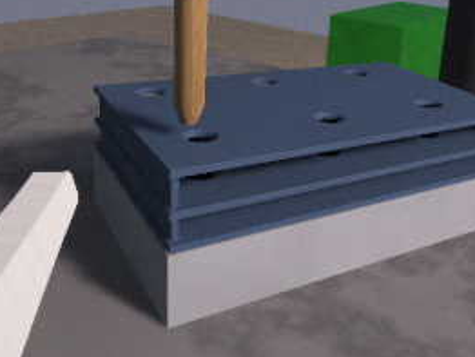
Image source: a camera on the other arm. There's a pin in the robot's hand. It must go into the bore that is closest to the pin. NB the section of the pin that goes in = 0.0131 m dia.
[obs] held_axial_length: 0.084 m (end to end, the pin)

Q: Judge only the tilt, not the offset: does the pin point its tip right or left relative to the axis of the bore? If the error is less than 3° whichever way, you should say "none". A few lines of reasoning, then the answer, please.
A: Tip at (188, 121)
50 mm back along its center line: (190, 10)
If it were straight, that would be at (190, 6)
The difference has a component of 0.9 px right
At about 2.52 px/mm, that's 0.9 / 2.52 = 0.4 mm
Its upper end leans asin(0.4 / 50) = 0° that way
=> none
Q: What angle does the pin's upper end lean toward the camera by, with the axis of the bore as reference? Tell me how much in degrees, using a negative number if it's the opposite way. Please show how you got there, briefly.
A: If it were straight, the pin would be seen about 70° from end-on
It's seen about 62° from end-on
Its upper end leans 70 - 62 = 8° toward the camera, so its tip points away from the camera
=> +8
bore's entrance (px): (200, 135)
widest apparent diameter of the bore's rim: 30 px
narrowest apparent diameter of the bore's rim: 11 px
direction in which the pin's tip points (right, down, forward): [-0.11, 0.90, 0.43]
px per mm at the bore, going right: 2.3
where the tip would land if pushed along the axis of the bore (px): (188, 138)
